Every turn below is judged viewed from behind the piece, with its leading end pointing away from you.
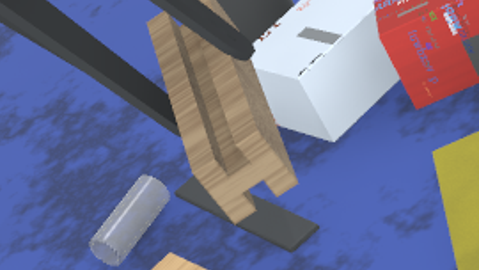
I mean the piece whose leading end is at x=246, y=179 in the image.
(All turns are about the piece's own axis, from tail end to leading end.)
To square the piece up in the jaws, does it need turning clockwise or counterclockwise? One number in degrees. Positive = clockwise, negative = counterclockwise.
26
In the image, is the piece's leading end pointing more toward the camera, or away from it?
Toward
